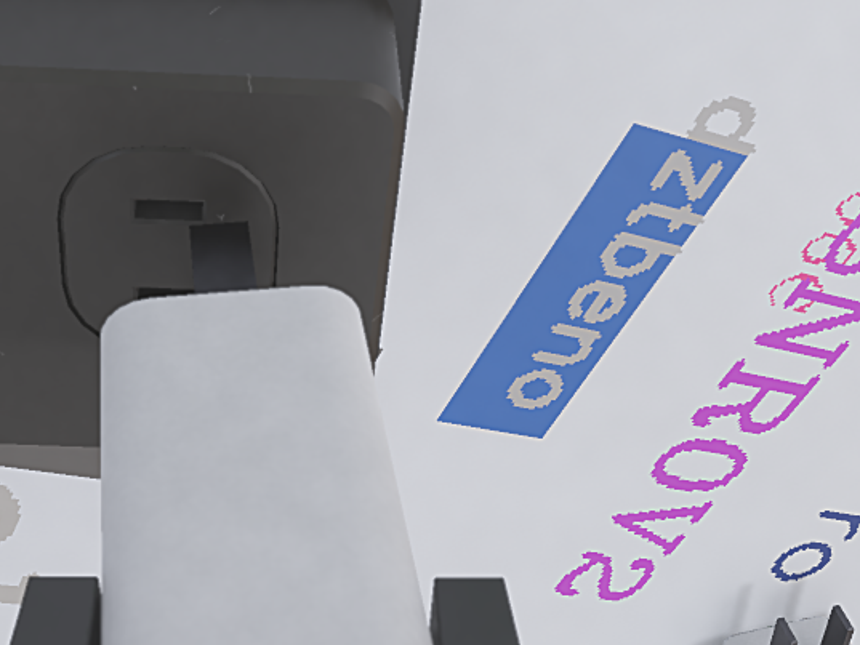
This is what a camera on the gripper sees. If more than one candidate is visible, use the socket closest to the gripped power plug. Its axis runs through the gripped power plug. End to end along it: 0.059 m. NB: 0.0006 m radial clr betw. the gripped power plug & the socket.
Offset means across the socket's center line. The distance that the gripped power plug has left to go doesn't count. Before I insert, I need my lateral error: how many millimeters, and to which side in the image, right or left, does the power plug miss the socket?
5.9 mm, right
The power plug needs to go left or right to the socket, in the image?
Left
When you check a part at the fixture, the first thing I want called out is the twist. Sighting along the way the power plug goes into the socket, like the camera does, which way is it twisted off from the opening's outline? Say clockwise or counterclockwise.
counterclockwise
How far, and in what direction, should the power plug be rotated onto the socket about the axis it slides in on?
3.0 degrees clockwise
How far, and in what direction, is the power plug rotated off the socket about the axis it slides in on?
3.0 degrees counterclockwise
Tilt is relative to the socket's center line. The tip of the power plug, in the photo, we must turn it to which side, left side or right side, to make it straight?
right
